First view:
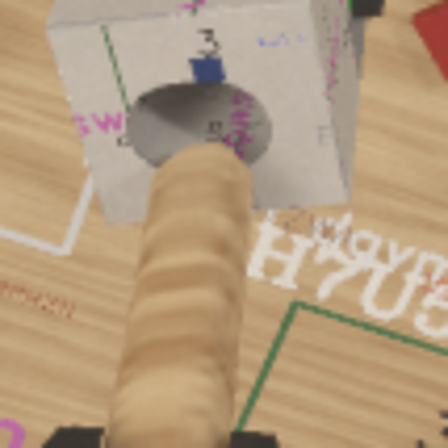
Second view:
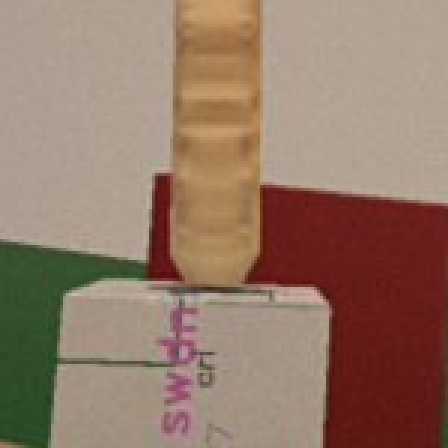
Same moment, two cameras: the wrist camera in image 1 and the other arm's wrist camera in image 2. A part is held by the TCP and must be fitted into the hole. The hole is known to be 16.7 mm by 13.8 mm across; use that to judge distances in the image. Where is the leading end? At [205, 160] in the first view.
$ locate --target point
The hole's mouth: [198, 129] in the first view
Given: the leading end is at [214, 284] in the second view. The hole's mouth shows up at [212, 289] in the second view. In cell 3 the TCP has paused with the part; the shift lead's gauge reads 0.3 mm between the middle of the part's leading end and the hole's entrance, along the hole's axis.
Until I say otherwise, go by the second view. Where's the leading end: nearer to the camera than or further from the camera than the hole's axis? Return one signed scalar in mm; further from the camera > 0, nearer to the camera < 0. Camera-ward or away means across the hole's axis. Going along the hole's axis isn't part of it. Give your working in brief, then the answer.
The second view: leading end at [214, 284], hole at [212, 289]
The first view: leading end at [205, 160], hole at [198, 129]
Let g be the gap along the axis, d the offset away from the second view's camera, and s the offset to the right in the second view
s ≈ 0.2 mm
In the second view it looks 0.6 mm out along the axis: 1.0 g + 0.06 d = 0.6
In the first view it looks 3.3 mm out along the axis: 0.66 g + 0.68 d + 0.3 s = 3.3
Solving: g = 0.3 mm, d = 4.4 mm
Final answer: +4.4
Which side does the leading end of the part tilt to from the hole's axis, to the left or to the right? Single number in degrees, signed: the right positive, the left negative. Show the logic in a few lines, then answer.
Leading end at [214, 284]
30 mm back along its center line: [217, 57]
If it were straight, that would be at [230, 58]
The difference has a component of 13.0 px to the left
At about 7.54 px/mm, that's 13.0 / 7.54 = 1.7 mm
Its tail end leans asin(1.7 / 30) = 3° that way, so its leading end points to the right
Final answer: +3
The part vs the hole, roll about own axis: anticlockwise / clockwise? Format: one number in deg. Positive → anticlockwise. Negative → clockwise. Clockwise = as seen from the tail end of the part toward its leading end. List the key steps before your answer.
Across its leading end, its midline runs from [187, 284] to [240, 284]
Matched to the hole, that would run from [187, 284] to [240, 284]
So it's rolled about 0°
Final answer: 0
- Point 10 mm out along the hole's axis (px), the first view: [184, 191]
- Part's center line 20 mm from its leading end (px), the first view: [188, 292]
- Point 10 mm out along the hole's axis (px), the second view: [218, 209]
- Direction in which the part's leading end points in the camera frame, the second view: [0.01, 0.99, -0.13]
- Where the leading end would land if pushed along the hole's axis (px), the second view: [214, 287]
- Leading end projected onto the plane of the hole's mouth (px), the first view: [206, 158]
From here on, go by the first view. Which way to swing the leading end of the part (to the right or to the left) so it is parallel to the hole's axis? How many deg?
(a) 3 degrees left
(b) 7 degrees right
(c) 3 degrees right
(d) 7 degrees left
c
